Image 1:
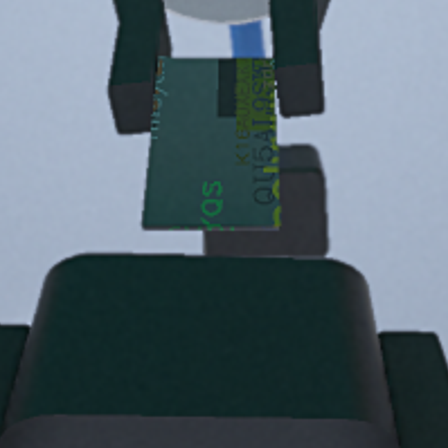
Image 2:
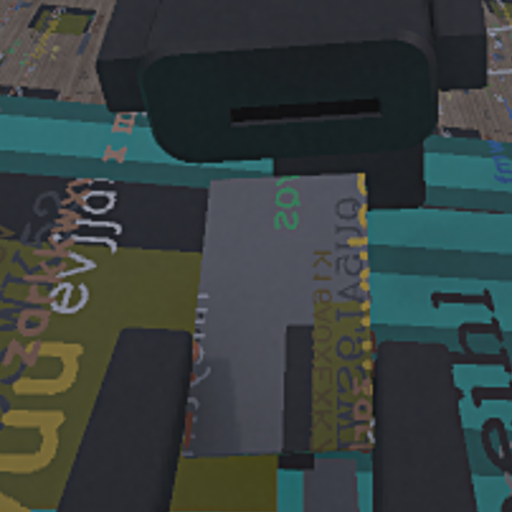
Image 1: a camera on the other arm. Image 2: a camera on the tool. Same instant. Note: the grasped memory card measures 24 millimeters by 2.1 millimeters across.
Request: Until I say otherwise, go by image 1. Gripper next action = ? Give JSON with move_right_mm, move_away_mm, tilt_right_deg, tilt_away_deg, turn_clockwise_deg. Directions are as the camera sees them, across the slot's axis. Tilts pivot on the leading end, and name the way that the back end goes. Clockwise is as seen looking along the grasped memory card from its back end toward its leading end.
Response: {"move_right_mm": 2.0, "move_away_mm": 1.6, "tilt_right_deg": 0, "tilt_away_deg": 21, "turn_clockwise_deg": -2}

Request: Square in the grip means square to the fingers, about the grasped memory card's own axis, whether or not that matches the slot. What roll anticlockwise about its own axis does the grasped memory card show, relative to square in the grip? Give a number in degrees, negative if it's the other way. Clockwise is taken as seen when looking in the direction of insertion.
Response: +7
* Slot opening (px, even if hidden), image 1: (220, 300)
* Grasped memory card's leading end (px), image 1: (210, 228)
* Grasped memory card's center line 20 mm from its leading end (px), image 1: (214, 115)
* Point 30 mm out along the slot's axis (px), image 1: (224, 148)
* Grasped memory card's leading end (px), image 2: (288, 178)
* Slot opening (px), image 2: (304, 112)
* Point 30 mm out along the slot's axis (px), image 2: (291, 295)
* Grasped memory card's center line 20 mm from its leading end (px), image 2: (282, 336)
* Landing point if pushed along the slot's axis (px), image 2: (293, 120)
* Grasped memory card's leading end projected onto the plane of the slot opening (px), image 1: (208, 293)

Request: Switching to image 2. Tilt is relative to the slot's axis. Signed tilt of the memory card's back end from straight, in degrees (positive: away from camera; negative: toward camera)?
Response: +21°

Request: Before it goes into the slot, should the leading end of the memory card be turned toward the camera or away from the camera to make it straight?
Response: away

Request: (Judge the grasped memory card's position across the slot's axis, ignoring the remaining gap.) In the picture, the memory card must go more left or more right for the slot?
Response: More right

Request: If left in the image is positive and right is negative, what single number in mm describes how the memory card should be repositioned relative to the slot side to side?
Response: -2 mm
